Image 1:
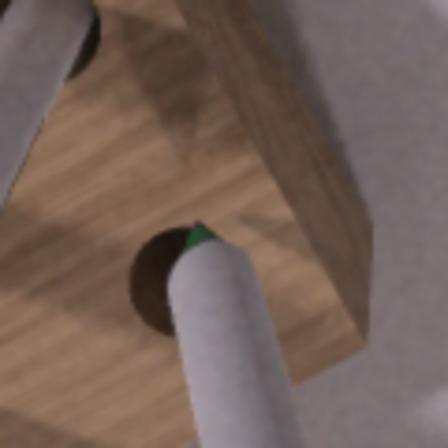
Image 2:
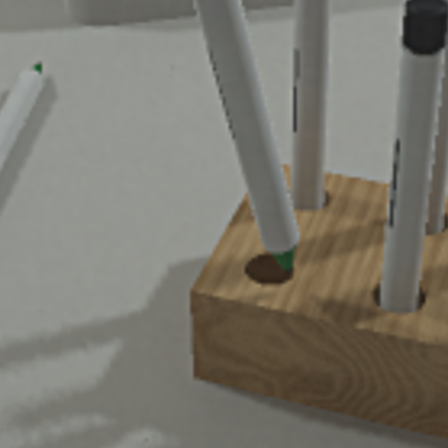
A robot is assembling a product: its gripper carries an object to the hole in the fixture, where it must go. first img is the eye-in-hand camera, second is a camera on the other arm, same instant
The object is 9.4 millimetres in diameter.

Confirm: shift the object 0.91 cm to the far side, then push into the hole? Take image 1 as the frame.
Not yet. Tilt the object's rear end 14 degrees left, pivoting on its leading end. Then make that move, and push it straight in.
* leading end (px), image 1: (197, 224)
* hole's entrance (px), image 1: (186, 282)
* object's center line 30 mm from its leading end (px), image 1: (235, 373)
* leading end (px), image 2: (290, 274)
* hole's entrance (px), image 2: (270, 269)
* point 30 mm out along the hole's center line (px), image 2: (271, 173)
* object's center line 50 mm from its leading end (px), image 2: (249, 123)
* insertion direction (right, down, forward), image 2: [0.02, 0.81, 0.58]
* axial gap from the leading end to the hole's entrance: 0.46 cm
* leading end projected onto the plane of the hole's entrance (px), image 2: (289, 288)
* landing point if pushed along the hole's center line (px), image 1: (202, 206)
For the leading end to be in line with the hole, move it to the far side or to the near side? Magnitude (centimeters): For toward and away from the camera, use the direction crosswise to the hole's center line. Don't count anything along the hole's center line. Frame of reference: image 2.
far side, 0.77 cm
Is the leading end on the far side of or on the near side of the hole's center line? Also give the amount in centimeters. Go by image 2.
near side, 0.77 cm
